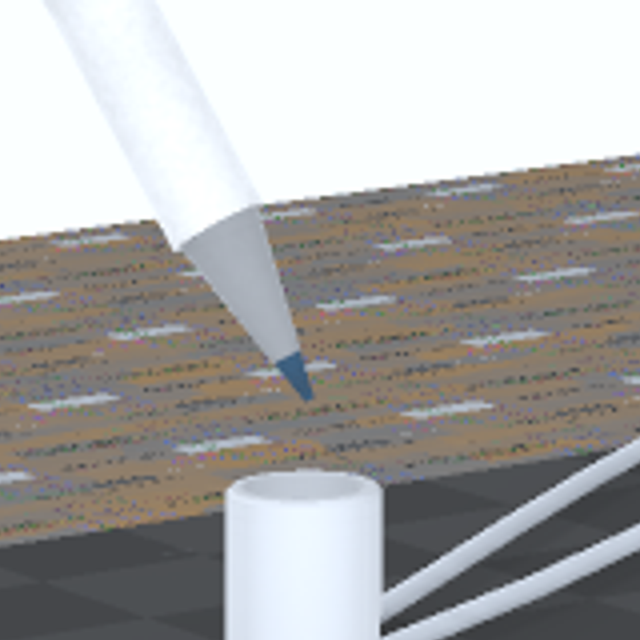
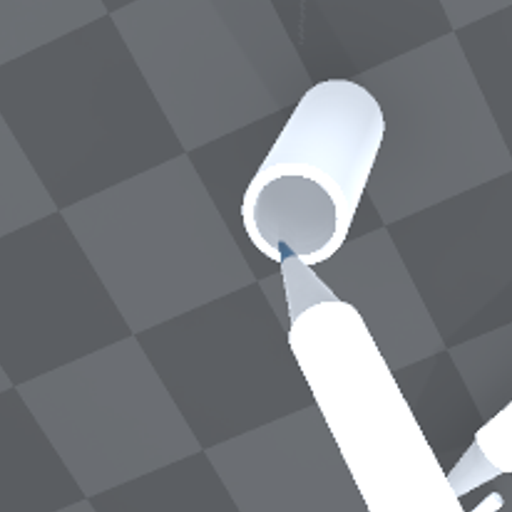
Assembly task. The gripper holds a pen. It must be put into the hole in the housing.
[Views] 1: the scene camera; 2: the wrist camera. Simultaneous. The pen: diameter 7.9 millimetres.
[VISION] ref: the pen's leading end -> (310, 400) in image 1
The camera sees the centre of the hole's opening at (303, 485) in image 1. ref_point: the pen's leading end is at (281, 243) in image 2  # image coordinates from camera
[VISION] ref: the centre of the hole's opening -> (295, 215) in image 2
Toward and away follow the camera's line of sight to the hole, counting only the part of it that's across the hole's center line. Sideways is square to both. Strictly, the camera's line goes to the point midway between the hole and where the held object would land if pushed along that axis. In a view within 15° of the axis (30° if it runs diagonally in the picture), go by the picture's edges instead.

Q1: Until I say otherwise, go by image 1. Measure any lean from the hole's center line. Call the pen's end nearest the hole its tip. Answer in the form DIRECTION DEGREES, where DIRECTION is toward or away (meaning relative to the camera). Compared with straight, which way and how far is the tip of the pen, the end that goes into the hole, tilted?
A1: toward 17
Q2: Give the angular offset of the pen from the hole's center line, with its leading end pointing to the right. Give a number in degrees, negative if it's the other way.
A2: 27
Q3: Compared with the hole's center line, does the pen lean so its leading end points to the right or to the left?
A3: Right
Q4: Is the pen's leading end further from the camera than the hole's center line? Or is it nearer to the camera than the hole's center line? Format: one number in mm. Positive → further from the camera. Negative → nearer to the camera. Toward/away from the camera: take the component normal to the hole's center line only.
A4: 1.3
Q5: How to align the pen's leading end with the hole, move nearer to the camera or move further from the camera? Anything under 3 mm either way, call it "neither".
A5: neither
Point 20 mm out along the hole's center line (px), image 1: (304, 233)
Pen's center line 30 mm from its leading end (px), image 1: (134, 67)
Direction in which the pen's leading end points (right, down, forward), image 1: [0.45, 0.89, -0.08]
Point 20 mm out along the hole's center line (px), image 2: (267, 273)
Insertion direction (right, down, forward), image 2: [0.00, -0.46, 0.89]
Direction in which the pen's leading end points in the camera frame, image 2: [-0.40, -0.70, 0.59]
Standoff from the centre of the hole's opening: 6.6 mm
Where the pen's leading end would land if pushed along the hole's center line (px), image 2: (289, 225)
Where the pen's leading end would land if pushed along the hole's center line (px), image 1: (309, 482)
